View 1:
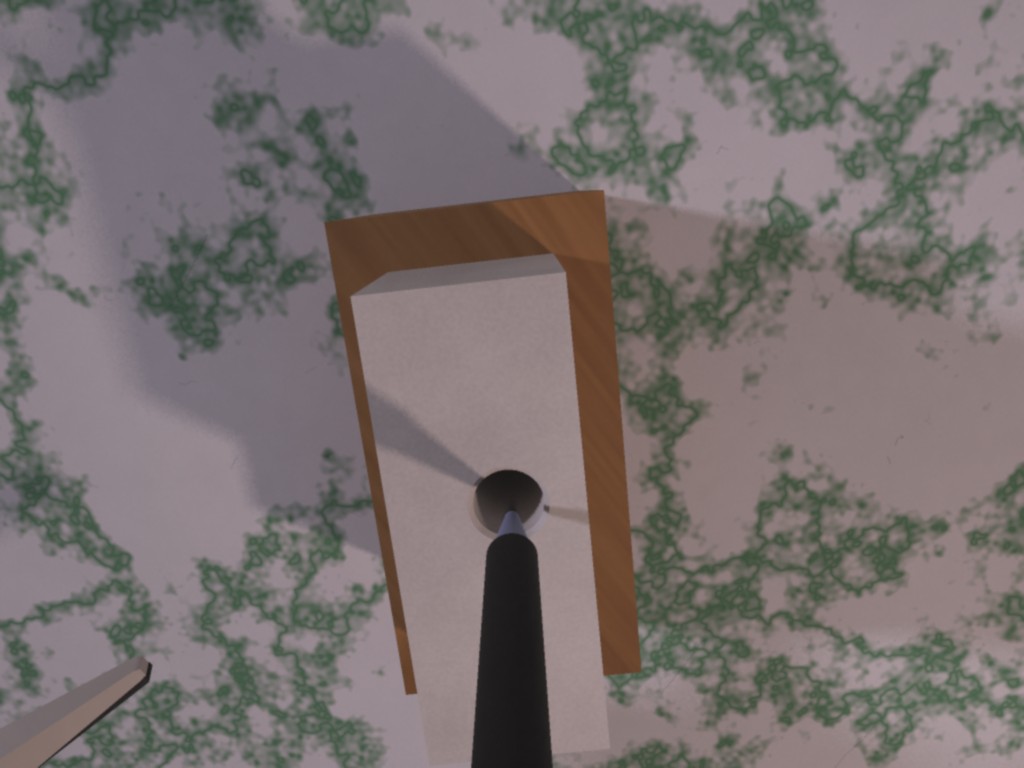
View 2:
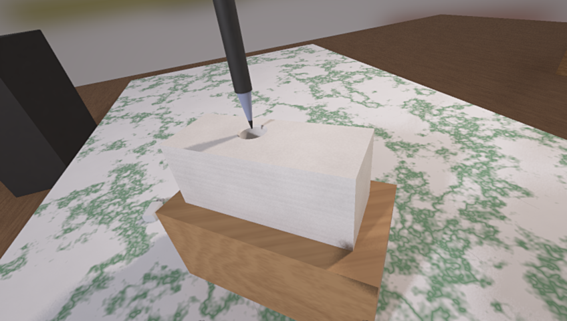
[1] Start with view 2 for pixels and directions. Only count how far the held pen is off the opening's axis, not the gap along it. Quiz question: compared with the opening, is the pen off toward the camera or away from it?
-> Away from it
